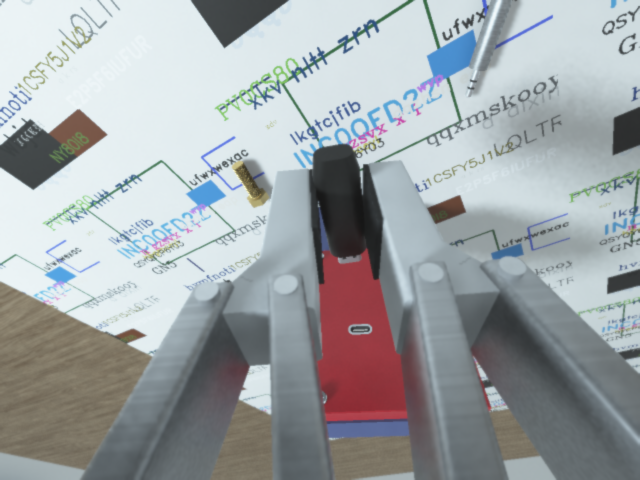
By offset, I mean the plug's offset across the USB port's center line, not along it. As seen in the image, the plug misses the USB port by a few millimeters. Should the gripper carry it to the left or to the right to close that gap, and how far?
To the right, 4.0 mm
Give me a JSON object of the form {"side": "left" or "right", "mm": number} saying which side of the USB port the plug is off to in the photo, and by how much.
{"side": "left", "mm": 4.0}
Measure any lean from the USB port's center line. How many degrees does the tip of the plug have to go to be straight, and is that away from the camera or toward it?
7°, toward the camera
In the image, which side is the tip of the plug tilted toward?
Right
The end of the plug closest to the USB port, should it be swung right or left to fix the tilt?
It should be swung left.
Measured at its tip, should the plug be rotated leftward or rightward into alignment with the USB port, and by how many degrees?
Leftward, 4°
